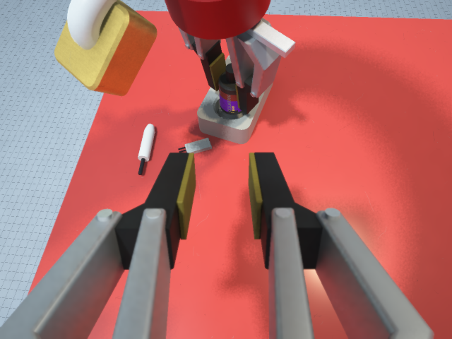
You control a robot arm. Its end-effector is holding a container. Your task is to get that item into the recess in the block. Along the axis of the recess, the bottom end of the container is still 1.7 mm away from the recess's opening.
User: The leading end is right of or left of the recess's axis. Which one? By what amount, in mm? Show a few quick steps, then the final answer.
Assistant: Leading end at (233, 105), recess at (231, 105)
Gap along the axis ≈ 1.7 mm
Pushed straight in, it lands at (233, 107)
Its miss has a component of 1.7 px right
Scale that way ≈ 0.98 px/mm
Offset = 1.7 / 0.98 = 1.7 mm
Answer: right, 1.7 mm
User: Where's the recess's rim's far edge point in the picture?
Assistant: (231, 92)
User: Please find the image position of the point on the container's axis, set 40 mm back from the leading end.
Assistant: (233, 75)
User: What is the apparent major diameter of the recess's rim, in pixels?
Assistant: 33 px
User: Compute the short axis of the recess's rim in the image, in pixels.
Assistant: 25 px
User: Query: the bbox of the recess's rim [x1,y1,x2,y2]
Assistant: [215, 92, 248, 118]
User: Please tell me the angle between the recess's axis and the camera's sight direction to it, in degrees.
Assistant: 42°
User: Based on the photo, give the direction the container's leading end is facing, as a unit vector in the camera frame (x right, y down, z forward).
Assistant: [0.02, 0.50, 0.86]
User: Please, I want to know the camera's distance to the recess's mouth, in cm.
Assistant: 32.5 cm
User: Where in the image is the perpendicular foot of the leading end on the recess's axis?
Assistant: (231, 104)
